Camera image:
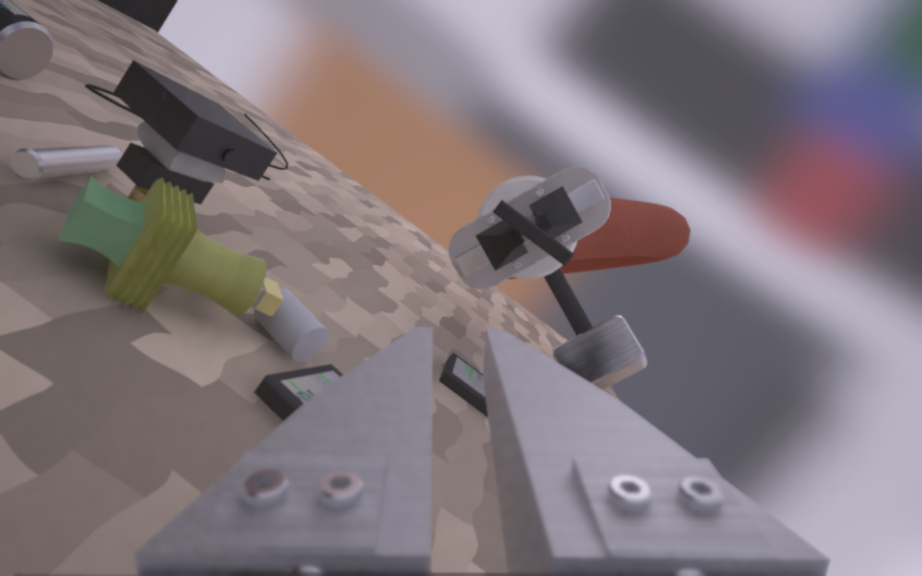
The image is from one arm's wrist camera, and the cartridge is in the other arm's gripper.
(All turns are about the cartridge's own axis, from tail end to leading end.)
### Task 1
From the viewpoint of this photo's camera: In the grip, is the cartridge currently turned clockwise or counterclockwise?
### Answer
counterclockwise
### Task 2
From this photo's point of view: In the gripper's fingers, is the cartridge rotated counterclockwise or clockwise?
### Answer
counterclockwise
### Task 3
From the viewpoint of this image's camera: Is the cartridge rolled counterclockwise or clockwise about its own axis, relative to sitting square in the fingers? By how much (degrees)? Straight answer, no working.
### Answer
counterclockwise, 24 degrees
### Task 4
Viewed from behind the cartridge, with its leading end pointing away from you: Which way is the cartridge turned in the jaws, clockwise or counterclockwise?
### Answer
clockwise
